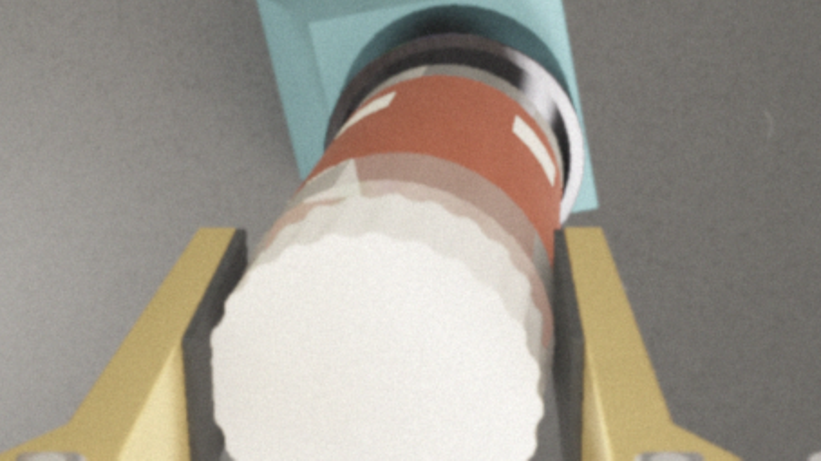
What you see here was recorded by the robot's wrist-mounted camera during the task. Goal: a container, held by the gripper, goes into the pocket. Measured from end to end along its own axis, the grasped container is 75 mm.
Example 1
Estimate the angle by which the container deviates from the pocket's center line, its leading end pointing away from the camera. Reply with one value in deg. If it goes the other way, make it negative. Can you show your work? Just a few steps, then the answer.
Leading end at [450, 170]
50 mm back along its center line: [407, 292]
If it were straight, that would be at [442, 307]
The difference has a component of 11.7 px toward the camera
At about 5.89 px/mm, that's 11.7 / 5.89 = 2.0 mm
Its rear end leans asin(2.0 / 50) = 2° that way, so its leading end points away from the camera
=> 2
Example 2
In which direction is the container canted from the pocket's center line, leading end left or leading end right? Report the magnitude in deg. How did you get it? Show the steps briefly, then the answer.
Leading end at [450, 170]
50 mm back along its center line: [407, 292]
If it were straight, that would be at [442, 307]
The difference has a component of 36.5 px left
At about 6.54 px/mm, that's 36.5 / 6.54 = 5.6 mm
Its rear end leans asin(5.6 / 50) = 6° that way, so its leading end points right
=> Right, 6°
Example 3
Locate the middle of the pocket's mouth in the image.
[454, 160]
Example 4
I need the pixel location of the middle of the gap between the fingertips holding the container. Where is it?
[401, 297]
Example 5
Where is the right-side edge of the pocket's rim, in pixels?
[571, 166]
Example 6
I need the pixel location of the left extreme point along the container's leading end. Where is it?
[350, 160]
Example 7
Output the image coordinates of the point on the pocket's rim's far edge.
[448, 267]
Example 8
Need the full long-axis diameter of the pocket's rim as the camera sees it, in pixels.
236 px
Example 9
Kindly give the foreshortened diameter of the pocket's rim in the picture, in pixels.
219 px
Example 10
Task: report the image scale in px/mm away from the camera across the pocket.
4.5
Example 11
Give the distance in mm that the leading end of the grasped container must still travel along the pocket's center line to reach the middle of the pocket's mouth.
5.0 mm
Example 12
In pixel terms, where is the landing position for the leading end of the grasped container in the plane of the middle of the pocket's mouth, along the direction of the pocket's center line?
[451, 160]
